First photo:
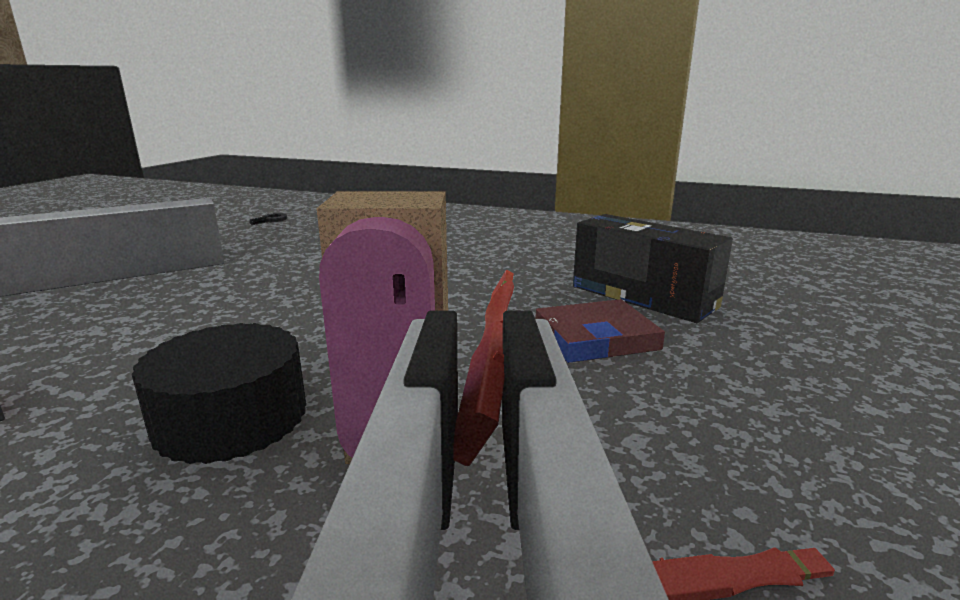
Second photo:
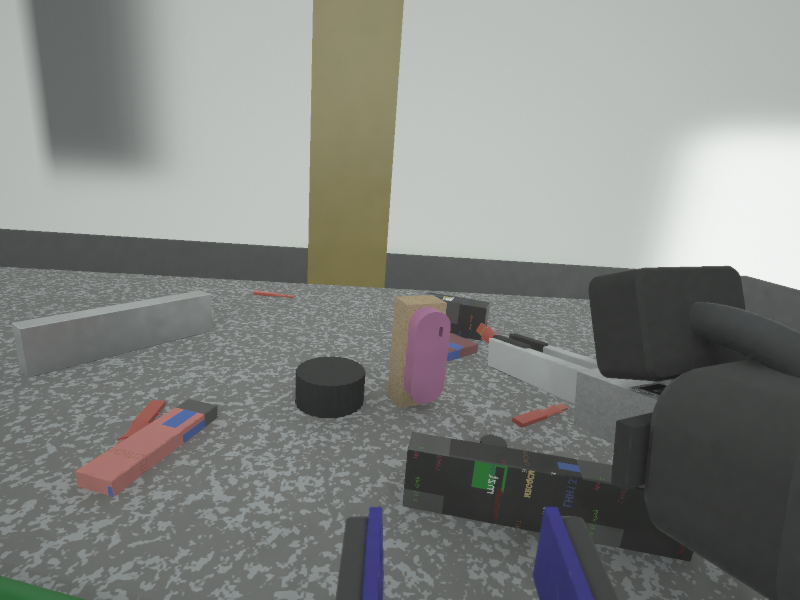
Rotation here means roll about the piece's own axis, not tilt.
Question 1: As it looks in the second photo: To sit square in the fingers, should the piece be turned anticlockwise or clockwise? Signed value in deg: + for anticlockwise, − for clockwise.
27
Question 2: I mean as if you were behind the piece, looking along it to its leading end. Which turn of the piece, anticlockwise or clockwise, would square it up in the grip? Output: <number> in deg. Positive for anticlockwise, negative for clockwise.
27
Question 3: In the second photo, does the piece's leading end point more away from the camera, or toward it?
away
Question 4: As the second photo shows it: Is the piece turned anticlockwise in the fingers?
no
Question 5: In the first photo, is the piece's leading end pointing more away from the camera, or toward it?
away
